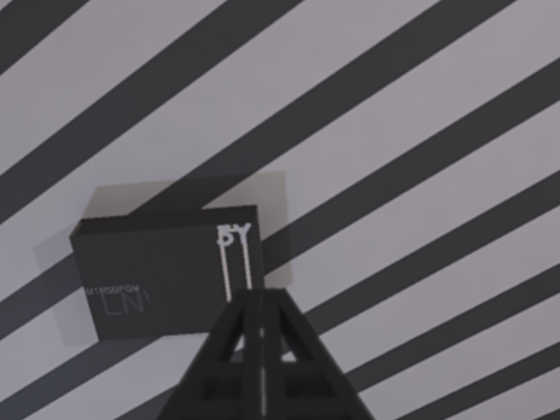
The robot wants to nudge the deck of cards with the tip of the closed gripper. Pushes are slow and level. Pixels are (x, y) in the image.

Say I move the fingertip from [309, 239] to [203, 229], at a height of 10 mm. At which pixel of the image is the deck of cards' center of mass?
[175, 274]

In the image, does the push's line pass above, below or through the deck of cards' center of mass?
Above it

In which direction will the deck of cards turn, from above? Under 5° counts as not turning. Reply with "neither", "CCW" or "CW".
CCW
